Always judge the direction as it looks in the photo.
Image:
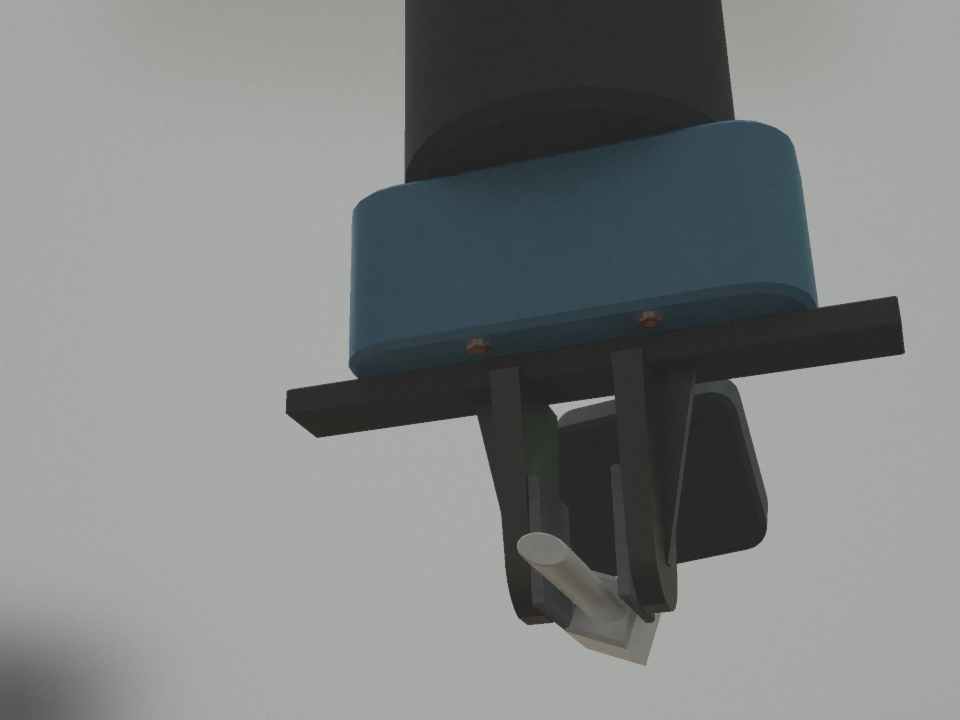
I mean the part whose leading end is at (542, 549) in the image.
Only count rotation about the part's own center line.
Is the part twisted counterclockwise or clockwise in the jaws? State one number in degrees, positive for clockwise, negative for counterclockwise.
21
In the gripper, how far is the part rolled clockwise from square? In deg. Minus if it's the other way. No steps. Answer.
21
